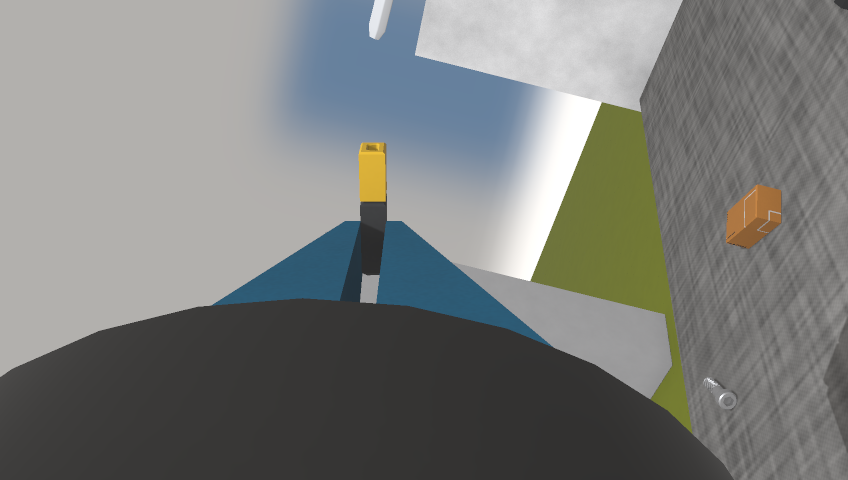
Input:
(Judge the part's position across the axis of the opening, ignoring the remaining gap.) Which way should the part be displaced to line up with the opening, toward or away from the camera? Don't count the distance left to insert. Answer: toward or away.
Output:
away
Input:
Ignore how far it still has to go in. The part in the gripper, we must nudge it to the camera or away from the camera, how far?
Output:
Away from the camera, 3.8 mm.
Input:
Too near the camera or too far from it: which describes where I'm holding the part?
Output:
Too near the camera.
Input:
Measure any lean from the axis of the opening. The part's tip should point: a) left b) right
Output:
b
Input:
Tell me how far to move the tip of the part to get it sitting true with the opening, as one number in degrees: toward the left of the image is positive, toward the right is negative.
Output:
-15°
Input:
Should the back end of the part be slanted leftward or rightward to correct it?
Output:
It should be slanted leftward.
